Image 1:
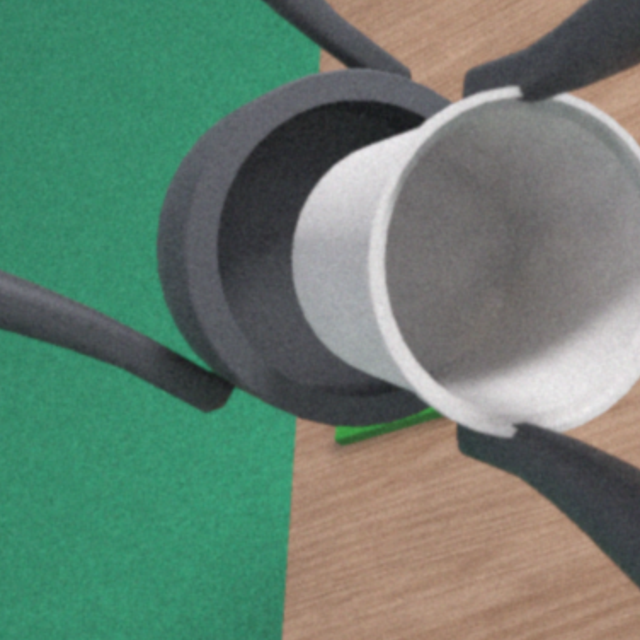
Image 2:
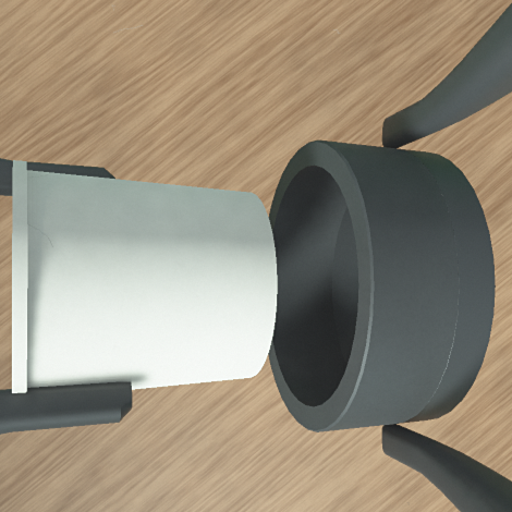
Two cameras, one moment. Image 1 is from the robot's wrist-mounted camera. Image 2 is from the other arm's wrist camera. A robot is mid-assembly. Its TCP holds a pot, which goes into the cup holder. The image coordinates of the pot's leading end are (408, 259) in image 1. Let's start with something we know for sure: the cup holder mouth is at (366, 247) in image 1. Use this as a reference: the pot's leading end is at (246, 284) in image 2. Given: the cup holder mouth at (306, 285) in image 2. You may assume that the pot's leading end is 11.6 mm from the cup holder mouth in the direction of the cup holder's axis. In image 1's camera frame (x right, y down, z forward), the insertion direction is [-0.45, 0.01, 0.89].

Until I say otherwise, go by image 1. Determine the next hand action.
It's lined up and straight, so guide it straight in.

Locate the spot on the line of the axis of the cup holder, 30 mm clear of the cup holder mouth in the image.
(438, 247)

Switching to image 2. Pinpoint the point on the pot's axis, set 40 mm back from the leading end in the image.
(22, 285)

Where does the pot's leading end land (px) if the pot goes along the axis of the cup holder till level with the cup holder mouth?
(300, 285)

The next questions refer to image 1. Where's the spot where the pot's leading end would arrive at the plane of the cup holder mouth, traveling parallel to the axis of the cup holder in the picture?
(382, 258)

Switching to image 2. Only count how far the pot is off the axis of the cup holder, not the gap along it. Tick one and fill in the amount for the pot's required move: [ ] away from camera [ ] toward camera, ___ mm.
Toward camera, 3.3 mm

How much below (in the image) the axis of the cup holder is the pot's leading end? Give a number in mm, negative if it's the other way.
-0.2

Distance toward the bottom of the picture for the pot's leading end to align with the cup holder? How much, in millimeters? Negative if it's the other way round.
0.2
